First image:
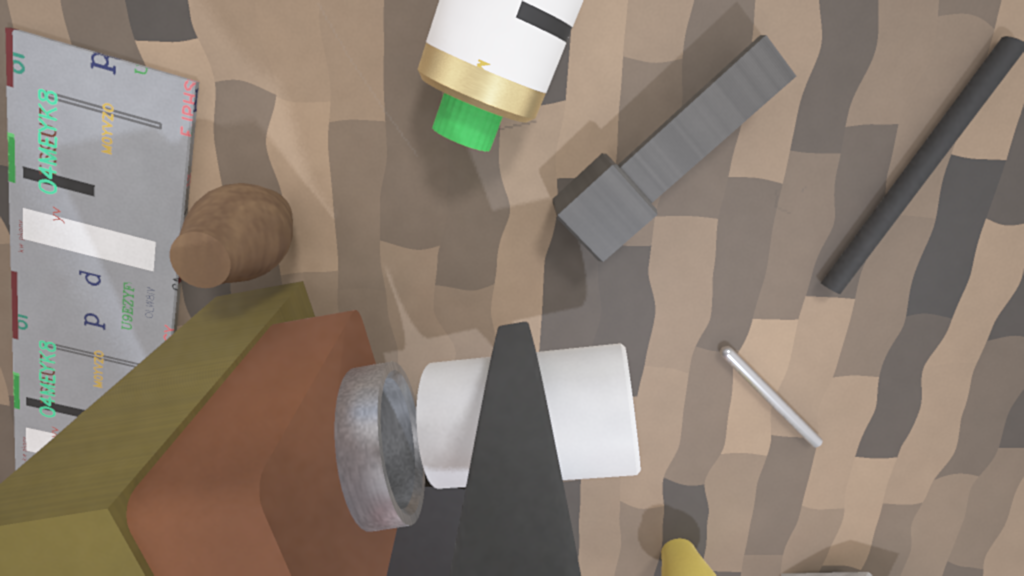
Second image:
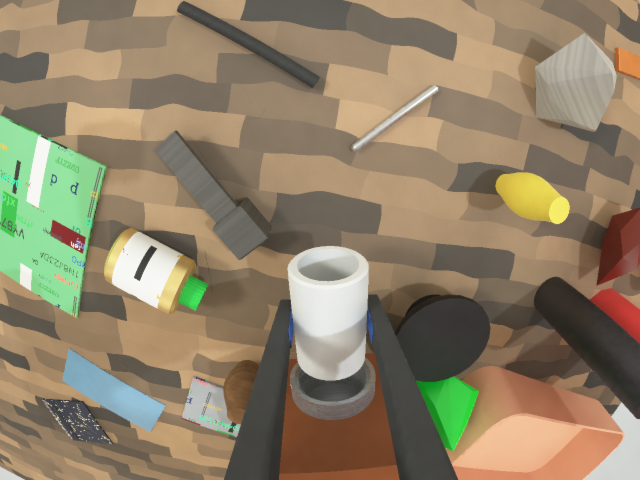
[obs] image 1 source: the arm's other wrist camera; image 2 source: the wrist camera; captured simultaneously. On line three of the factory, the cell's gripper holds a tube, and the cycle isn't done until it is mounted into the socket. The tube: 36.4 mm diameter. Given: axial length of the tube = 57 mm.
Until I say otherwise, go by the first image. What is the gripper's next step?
Tilt the tube's back end 4 degrees up in the image and 5 degrees farther from the camera, pivoting on its tip. Move the tube 3.2 mm down in the image and 4.7 mm closer to the camera. Then slide it straight in.
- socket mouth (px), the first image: [403, 440]
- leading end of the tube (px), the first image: [436, 424]
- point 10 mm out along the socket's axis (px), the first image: [437, 435]
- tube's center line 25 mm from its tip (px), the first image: [519, 417]
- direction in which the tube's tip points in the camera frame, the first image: [-0.98, 0.12, 0.15]
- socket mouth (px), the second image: [332, 374]
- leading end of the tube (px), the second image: [331, 355]
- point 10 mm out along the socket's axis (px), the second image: [331, 360]
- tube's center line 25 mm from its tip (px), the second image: [330, 320]
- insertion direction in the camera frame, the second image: [0.06, 0.93, 0.35]
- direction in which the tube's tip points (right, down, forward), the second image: [0.04, 0.89, 0.45]
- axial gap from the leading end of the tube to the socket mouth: 9.2 mm
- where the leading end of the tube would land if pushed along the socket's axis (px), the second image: [331, 367]
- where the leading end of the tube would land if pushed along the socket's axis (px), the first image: [406, 429]
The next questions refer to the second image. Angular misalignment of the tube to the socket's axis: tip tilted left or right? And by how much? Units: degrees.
1 degree left
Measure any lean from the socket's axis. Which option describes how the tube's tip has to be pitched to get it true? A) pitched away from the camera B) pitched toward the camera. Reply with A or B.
B
